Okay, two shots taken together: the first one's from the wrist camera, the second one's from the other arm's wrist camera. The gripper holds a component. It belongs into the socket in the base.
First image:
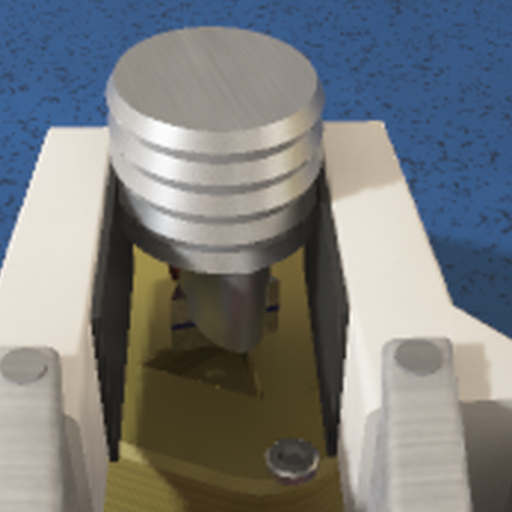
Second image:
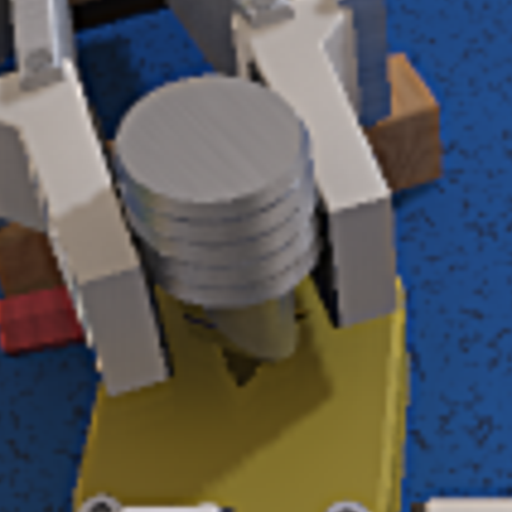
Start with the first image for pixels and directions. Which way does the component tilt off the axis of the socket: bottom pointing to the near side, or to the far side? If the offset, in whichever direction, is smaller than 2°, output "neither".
neither
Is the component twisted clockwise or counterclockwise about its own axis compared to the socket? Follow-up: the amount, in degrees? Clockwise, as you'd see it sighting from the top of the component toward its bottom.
Counterclockwise, 38°
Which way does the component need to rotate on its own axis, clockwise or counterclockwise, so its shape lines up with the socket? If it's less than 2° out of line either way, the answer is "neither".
Clockwise
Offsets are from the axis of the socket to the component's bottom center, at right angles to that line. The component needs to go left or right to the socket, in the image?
Left
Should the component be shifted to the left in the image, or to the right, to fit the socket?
It should be shifted to the left.
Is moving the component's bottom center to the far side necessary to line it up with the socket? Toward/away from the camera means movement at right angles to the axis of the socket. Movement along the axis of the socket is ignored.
No
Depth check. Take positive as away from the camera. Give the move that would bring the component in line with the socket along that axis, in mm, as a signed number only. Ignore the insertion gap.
-2.6
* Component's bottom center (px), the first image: (217, 323)
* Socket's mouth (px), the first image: (212, 355)
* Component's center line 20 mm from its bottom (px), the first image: (215, 208)
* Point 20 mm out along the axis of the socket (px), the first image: (209, 244)
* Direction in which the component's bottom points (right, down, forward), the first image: [0.01, 0.86, 0.50]
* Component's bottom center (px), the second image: (245, 332)
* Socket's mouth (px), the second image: (248, 335)
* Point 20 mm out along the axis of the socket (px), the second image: (232, 243)
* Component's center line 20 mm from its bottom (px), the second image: (228, 239)
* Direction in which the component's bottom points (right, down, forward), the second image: [0.09, 0.58, 0.81]
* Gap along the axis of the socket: 3.7 mm
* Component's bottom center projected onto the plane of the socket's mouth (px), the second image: (248, 348)
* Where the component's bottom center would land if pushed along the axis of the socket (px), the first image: (217, 342)
